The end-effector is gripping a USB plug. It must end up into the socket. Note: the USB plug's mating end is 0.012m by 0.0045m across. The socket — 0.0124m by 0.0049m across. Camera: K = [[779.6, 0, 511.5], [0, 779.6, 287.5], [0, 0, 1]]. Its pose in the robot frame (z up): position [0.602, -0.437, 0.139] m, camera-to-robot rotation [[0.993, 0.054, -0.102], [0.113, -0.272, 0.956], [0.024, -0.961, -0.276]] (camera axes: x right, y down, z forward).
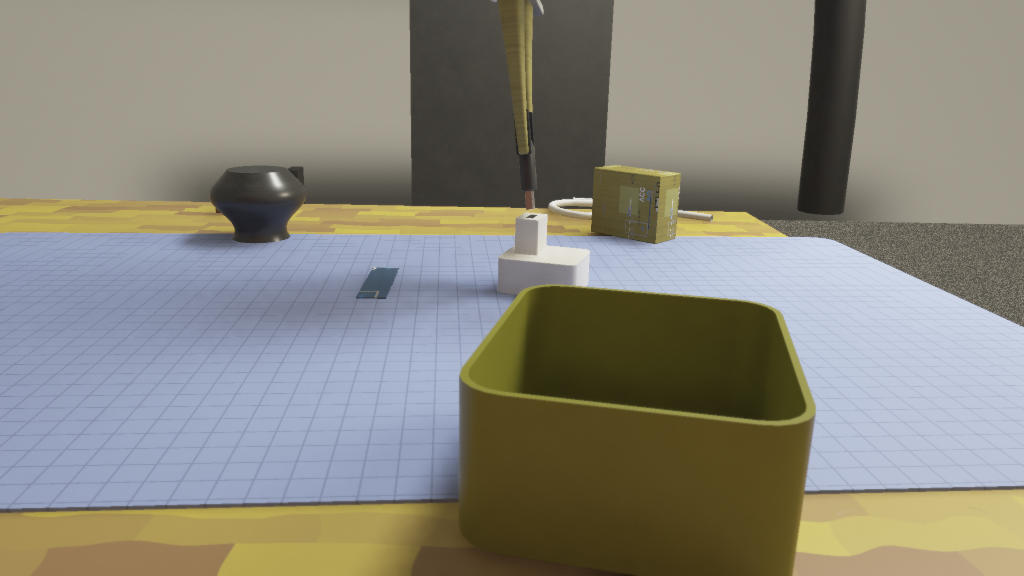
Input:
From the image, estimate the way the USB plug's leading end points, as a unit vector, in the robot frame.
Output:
[0.11, -0.13, -0.98]
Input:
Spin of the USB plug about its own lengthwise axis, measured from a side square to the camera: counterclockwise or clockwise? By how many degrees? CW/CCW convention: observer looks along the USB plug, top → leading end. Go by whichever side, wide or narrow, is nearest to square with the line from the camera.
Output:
Clockwise, 7°
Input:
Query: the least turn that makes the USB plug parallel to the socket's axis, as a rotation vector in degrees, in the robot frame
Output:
[8, 7, 0]
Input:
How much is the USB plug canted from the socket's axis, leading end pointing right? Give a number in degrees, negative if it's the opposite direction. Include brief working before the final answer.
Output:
Leading end at x=530, y=209
30 mm back along its center line: x=527, y=162
If it were straight, that would be at x=531, y=162
The difference has a component of 4.8 px left
At about 1.58 px/mm, that's 4.8 / 1.58 = 3.0 mm
Its top leans asin(3.0 / 30) = 6° that way, so its leading end points right
Answer: +6
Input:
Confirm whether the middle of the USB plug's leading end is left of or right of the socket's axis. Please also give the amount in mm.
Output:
Left, 1.0 mm
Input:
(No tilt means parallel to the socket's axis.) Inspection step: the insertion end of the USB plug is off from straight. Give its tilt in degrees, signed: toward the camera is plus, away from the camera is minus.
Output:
8°
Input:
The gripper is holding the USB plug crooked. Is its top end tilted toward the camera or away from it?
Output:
away
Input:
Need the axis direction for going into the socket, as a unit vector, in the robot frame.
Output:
[0.00, 0.00, -1.00]
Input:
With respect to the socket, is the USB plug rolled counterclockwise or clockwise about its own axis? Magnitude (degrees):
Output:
Counterclockwise, 10°
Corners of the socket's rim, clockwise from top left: x=525, y=217, x=530, y=214, x=538, y=215, x=532, y=218
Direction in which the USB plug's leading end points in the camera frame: [0.07, 0.99, 0.13]
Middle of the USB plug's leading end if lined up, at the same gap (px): x=532, y=209
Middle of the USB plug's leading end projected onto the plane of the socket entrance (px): x=530, y=216
